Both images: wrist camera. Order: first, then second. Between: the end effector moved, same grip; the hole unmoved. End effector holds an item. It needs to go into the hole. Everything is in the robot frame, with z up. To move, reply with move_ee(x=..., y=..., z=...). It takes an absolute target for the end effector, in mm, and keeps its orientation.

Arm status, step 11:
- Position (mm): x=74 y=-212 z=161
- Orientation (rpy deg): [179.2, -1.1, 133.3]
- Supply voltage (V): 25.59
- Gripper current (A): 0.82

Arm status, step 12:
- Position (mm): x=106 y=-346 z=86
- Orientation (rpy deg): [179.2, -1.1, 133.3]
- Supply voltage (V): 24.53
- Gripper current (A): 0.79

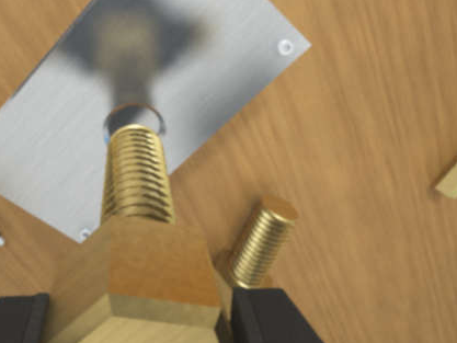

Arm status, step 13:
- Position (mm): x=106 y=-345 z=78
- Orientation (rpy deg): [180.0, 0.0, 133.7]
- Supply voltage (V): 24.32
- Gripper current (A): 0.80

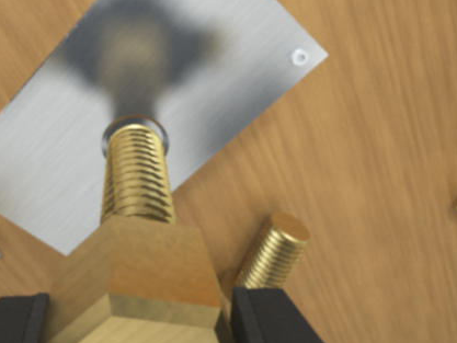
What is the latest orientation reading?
[180.0, 0.0, 133.7]

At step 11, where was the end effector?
x=74 y=-212 z=161

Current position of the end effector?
x=106 y=-345 z=78

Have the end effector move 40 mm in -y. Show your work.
Now at x=106 y=-345 z=78
Move by x=0 y=-40 z=0
x: 106 + 0 = 106
y: -345 - 40 = -385
z: 78 + 0 = 78
Final answer: move_ee(x=106, y=-385, z=78)

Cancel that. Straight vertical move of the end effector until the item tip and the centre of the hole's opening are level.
move_ee(x=106, y=-345, z=76)
